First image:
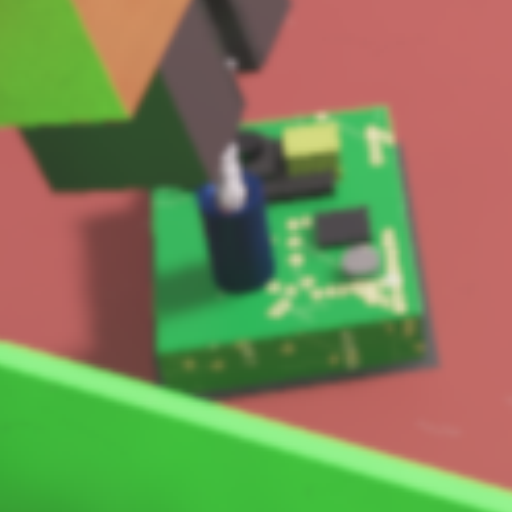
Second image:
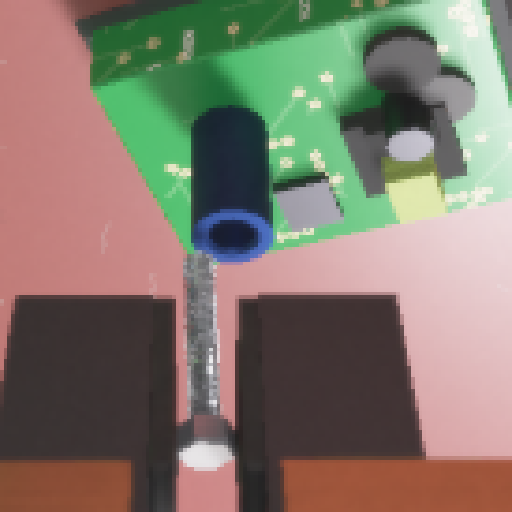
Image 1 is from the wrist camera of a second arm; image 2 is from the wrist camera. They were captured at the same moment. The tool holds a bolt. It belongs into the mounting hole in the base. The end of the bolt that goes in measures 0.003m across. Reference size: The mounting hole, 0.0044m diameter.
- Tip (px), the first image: (229, 202)
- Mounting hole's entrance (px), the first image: (229, 192)
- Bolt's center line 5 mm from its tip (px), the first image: (224, 170)
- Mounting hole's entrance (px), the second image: (232, 237)
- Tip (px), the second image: (198, 259)
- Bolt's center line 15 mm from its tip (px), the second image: (204, 397)
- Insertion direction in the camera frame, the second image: [0.00, -0.72, 0.70]
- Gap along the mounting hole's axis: 1.6 mm
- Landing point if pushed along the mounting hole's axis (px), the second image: (198, 246)
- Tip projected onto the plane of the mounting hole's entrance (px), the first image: (231, 212)
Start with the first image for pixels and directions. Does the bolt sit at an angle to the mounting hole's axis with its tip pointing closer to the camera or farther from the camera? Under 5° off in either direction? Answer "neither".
neither
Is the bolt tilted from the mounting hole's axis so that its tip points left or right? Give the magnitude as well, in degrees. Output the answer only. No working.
1° left
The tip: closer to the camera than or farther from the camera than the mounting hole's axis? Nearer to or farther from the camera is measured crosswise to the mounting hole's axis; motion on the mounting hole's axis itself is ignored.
Closer
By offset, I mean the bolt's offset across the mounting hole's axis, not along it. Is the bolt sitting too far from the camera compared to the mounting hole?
No
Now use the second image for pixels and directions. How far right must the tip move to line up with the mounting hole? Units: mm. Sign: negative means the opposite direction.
3.2
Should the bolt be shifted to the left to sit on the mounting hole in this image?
No
